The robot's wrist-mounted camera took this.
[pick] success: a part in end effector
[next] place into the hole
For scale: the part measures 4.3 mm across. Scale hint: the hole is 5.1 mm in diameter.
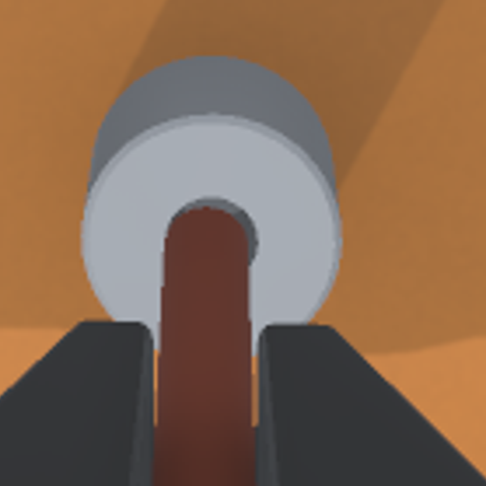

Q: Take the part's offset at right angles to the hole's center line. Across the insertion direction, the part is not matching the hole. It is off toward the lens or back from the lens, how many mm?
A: Toward the lens, 4 mm.
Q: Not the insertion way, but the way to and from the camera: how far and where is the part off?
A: 4 mm too close to the camera
